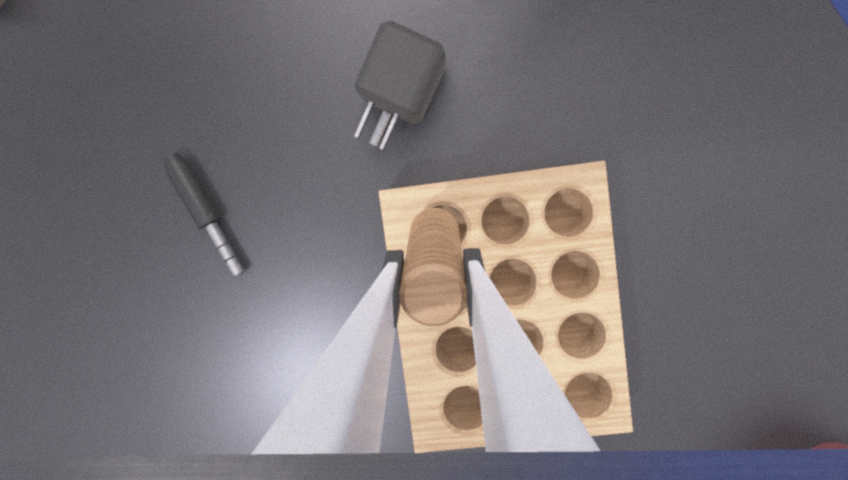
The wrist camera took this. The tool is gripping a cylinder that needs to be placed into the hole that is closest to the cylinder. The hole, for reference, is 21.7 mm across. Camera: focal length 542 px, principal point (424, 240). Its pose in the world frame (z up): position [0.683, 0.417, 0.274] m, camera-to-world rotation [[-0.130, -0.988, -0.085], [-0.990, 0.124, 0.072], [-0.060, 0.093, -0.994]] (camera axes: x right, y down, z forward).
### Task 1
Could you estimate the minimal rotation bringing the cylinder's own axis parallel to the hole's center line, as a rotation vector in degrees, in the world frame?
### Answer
[0, 12, 0]
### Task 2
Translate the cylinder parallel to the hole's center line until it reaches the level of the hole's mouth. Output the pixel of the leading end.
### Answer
(435, 228)
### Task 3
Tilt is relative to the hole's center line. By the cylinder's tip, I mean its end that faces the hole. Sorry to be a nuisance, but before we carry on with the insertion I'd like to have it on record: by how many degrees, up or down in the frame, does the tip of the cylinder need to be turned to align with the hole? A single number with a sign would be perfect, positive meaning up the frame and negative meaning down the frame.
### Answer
-12°
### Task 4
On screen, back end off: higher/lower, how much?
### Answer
Lower, 12°
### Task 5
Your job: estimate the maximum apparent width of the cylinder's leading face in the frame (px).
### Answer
40
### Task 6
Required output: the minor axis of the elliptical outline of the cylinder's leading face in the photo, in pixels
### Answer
38
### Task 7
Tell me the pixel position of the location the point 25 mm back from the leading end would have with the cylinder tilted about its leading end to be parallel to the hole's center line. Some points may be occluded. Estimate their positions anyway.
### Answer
(431, 235)
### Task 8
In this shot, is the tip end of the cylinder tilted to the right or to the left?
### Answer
It's tilted to the left.
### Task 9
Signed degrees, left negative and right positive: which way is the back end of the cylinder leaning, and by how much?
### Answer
+2°
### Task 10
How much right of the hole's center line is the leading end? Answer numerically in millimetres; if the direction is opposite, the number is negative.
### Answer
-3.5
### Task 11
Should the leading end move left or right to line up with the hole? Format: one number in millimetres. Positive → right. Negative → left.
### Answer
3.5
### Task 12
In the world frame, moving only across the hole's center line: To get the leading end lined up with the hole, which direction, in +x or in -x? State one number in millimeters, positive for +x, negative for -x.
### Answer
-0.6
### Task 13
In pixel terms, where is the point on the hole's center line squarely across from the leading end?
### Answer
(442, 230)
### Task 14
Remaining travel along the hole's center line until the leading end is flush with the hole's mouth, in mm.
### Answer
Unclear when looking along the axis: probably 0 to 22 mm. A look from the side would settle it.
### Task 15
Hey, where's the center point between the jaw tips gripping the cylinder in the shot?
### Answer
(433, 263)
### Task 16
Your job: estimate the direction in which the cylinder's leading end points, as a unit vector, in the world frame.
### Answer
[0.21, 0.01, -0.98]
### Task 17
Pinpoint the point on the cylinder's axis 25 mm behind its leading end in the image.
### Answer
(434, 248)
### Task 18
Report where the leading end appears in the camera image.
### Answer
(434, 230)
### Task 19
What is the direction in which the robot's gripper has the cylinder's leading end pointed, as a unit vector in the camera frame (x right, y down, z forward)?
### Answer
[0.02, -0.30, 0.95]
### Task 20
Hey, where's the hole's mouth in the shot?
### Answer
(443, 228)
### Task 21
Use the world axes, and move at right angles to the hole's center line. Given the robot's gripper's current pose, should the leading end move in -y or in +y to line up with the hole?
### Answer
-y
